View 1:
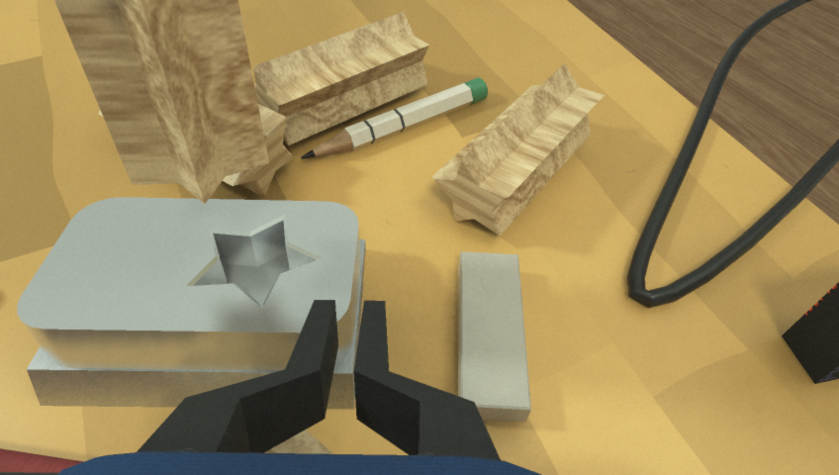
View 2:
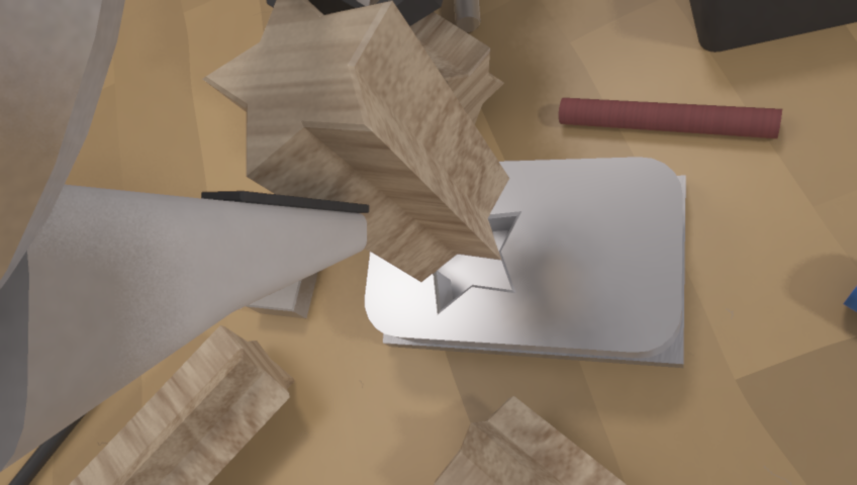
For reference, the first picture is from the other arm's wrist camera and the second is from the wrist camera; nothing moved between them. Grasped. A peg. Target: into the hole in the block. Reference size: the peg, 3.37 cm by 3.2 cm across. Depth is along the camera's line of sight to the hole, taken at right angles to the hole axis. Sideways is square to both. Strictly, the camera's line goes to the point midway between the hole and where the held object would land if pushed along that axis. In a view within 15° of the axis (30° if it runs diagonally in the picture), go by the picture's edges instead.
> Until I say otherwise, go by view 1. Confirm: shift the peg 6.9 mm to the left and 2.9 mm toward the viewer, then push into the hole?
No. That move goes the wrong way. Shift the peg 6.9 mm to the right and 2.9 mm toward the viewer. Then slide it straight in.
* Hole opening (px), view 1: (253, 256)
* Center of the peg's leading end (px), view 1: (202, 162)
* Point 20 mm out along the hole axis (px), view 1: (241, 207)
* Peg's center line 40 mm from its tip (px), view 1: (157, 12)
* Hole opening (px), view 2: (463, 250)
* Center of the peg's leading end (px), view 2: (450, 218)
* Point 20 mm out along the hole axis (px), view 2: (442, 233)
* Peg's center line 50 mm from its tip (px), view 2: (364, 136)
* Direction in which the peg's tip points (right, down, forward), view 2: [0.34, 0.27, 0.90]
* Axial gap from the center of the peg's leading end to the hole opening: 35.0 mm
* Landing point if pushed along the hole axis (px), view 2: (487, 251)
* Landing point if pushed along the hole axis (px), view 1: (228, 256)
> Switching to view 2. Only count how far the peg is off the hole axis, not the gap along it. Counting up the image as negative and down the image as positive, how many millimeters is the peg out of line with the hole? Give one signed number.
+0.9 mm
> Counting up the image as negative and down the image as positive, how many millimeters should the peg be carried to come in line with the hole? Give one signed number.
-0.9 mm
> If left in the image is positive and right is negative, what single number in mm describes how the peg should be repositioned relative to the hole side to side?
+7.5 mm
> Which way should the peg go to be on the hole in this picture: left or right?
left
